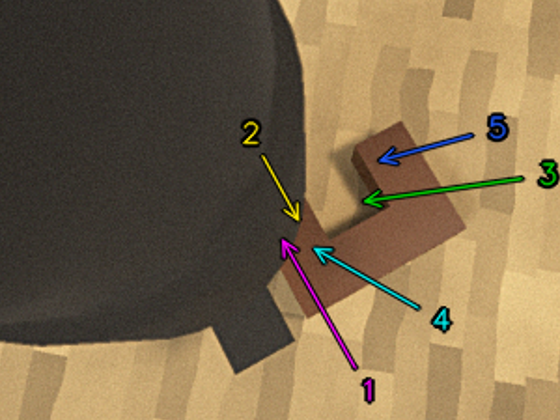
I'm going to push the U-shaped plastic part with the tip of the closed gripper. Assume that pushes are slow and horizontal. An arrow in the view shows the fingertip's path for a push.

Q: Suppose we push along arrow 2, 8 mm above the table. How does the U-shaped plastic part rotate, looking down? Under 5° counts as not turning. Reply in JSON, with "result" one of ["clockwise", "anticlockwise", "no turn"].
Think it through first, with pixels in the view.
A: The push goes from (262, 155) to (297, 219).
In the view, it goes mostly down.
The center of mass is at (357, 227).
The push's line passes left of the center of mass.
Pushing down, left of the center of mass, turns it counterclockwise.
Answer: {"result": "anticlockwise"}
